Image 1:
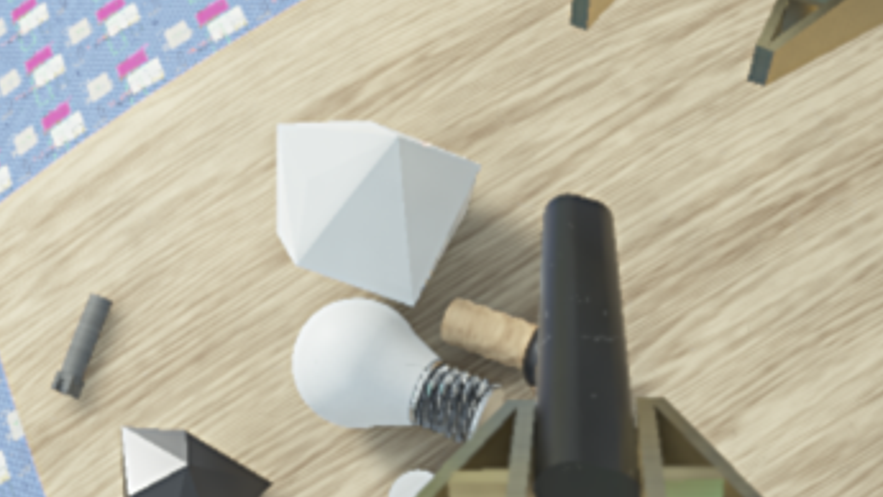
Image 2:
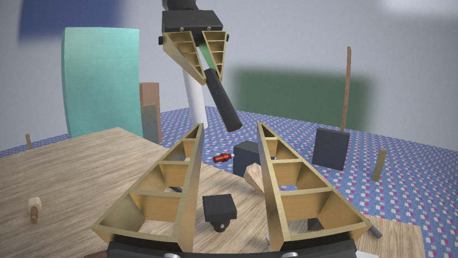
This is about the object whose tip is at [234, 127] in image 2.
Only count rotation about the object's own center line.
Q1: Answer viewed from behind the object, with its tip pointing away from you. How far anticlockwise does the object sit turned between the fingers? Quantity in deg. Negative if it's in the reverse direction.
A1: -20
